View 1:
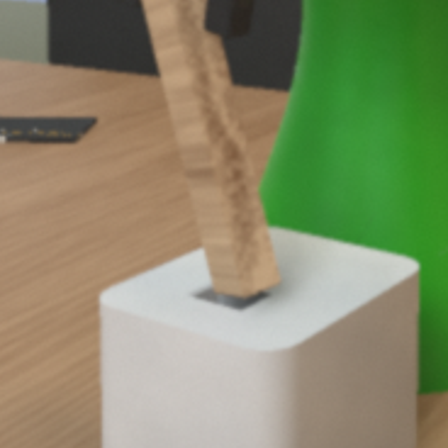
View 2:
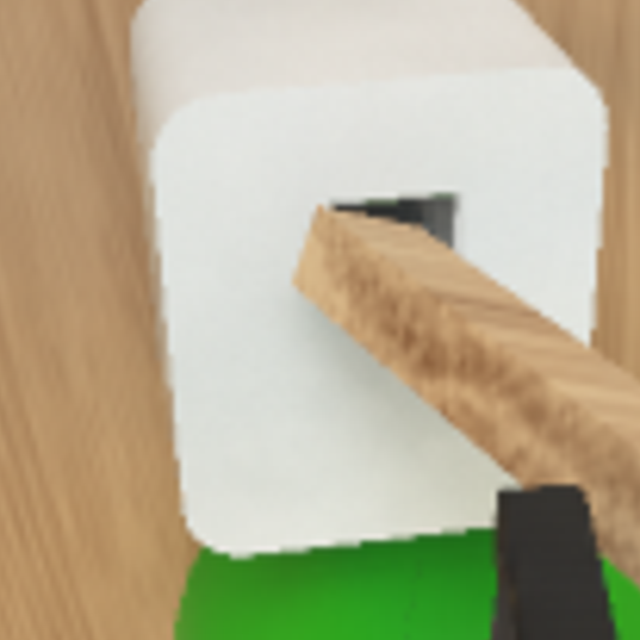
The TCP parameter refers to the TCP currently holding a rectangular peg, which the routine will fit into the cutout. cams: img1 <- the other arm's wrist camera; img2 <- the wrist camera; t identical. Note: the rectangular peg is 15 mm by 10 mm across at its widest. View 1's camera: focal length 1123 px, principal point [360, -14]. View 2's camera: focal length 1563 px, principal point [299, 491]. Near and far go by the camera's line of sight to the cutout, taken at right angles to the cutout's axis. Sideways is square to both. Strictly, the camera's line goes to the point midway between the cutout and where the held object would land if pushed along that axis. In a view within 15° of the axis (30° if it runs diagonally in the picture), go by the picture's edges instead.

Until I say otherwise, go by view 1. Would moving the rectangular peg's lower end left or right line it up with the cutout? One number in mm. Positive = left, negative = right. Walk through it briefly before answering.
Tip at [248, 289], cutout at [229, 294]
Gap along the axis ≈ 2.5 mm
Pushed straight in, it lands at [248, 300]
Its miss has a component of 18.8 px right
Scale that way ≈ 4.31 px/mm
Offset = 18.8 / 4.31 = 4.4 mm
Answer: 4.4
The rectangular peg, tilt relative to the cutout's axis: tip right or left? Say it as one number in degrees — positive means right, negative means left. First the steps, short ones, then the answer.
Tip at [248, 289]
50 mm back along its center line: [195, 80]
If it were straight, that would be at [247, 77]
The difference has a component of 52.2 px left
At about 4.38 px/mm, that's 52.2 / 4.38 = 11.9 mm
Its back end leans asin(11.9 / 50) = 14° that way, so its tip points right
Answer: 14
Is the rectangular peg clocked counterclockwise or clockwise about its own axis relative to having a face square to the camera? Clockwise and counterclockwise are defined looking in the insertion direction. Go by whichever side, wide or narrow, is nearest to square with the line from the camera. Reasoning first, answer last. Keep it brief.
Across its tip, its midline runs from [231, 296] to [264, 283]
Square to the camera, that would run from [229, 295] to [266, 284]
So it's rolled about 25° counterclockwise
Answer: Counterclockwise
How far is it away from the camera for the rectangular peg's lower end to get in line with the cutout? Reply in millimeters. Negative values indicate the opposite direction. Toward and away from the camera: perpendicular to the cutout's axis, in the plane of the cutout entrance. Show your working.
View 1: tip at [248, 289], cutout at [229, 294]
View 2: tip at [353, 253], cutout at [395, 242]
Let g be the gap along the axis, d the offset away from view 1's camera, and s the offset to the right in view 1
s ≈ 4.4 mm
In view 1 it looks 1.0 mm out along the axis: 0.93 g + 0.37 d = 1.0
In view 2 it looks -1.0 mm out along the axis: 0.45 g + 0.86 d + 0.24 s = -1.0
Solving: g = 2.6 mm, d = -3.7 mm
Answer: 3.7
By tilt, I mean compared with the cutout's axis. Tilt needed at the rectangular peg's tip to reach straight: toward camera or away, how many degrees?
Away, 10°
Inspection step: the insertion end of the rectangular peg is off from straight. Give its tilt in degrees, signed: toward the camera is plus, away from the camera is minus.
10°
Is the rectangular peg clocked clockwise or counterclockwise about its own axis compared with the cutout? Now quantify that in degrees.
23° clockwise
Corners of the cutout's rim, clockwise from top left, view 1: [189, 294], [218, 281], [268, 294], [241, 309]
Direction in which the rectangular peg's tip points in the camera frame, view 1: [0.25, 0.97, -0.04]
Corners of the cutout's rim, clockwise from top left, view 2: [333, 208], [456, 197], [455, 273], [335, 285]
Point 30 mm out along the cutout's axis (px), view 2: [451, 356]
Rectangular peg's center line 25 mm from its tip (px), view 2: [458, 335]
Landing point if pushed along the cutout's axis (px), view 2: [350, 245]
